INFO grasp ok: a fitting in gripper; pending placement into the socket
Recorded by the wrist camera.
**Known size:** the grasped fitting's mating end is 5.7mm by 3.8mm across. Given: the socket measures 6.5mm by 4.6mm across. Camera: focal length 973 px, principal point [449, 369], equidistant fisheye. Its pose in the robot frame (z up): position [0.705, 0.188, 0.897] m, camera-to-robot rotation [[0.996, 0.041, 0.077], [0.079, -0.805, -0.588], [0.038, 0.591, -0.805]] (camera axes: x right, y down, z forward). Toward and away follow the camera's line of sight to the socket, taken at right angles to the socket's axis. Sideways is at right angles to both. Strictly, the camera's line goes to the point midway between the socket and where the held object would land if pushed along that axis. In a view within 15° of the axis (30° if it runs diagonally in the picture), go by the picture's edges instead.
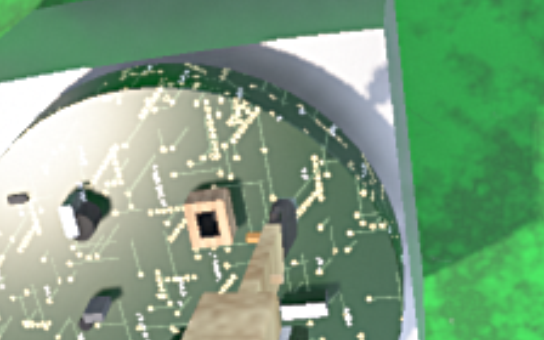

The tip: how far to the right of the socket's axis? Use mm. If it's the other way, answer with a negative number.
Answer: 16.1
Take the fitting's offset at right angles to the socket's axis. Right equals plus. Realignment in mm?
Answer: -16.1 mm
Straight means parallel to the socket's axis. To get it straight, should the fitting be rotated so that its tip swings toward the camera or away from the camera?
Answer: Toward the camera
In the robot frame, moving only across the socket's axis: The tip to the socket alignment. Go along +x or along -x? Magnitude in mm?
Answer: -x, 19.9 mm
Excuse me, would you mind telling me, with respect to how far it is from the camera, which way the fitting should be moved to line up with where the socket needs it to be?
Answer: Farther from the camera
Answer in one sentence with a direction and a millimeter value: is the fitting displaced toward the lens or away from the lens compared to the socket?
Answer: It is displaced 15.4 mm toward the lens.
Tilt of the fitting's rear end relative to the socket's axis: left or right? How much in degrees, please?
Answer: left, 3 degrees
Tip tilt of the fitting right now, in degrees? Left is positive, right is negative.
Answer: -3°
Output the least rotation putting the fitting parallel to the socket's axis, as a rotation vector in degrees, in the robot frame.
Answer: [4, 2, 0]
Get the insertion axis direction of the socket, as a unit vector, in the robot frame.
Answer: [0.00, 0.00, -1.00]
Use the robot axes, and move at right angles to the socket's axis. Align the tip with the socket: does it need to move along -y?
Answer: yes
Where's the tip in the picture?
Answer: [288, 210]
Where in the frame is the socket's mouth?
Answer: [207, 224]
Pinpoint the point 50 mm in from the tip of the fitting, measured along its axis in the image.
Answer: [245, 329]
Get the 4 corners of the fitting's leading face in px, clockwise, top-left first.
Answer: [278, 197], [296, 197], [298, 222], [280, 222]
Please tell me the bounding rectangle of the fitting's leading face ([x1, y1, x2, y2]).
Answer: [278, 197, 298, 222]
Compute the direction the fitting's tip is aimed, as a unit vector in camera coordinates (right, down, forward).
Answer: [0.00, -0.54, 0.84]
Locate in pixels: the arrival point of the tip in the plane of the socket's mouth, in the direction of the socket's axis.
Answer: [293, 187]
